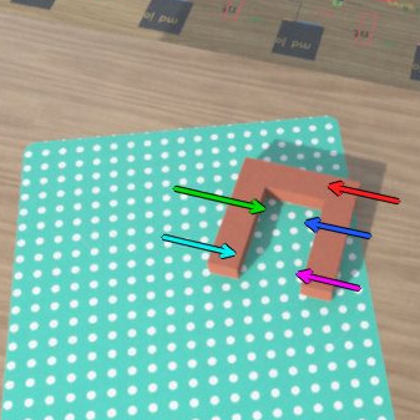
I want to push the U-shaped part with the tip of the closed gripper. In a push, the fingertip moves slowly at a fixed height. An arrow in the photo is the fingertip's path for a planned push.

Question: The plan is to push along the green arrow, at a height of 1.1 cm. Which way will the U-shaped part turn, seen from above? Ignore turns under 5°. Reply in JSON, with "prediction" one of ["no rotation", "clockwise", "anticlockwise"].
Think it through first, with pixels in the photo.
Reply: The push goes from [175, 188] to [262, 208].
In the photo, it goes mostly right.
The center of mass is at [288, 218].
The push's line passes through the center of mass.
Pushing right, through the center of mass, slides it with almost no turn.
Answer: {"prediction": "no rotation"}
